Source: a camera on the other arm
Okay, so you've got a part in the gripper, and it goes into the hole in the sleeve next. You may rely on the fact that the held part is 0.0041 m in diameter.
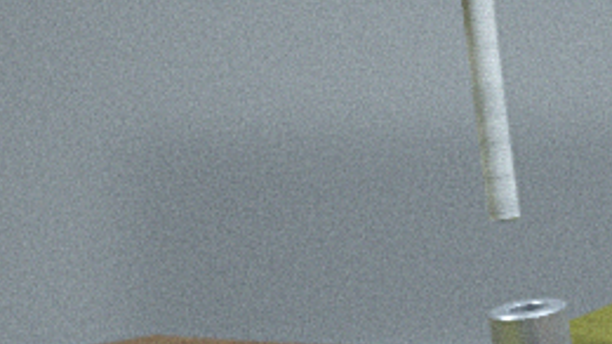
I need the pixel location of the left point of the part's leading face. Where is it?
[489, 221]
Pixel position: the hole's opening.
[526, 307]
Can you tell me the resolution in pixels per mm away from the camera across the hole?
1.5
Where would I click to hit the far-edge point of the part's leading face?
[504, 217]
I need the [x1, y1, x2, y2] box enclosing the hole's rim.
[506, 302, 546, 311]
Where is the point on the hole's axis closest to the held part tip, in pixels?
[513, 218]
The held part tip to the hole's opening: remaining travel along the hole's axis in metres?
0.0120 m
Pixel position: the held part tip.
[504, 219]
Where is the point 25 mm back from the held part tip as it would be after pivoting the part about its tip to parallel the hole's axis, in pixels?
[480, 30]
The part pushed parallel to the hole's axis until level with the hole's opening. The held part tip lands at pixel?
[517, 308]
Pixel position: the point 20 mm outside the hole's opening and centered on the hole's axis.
[505, 157]
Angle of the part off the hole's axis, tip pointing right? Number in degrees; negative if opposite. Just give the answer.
0
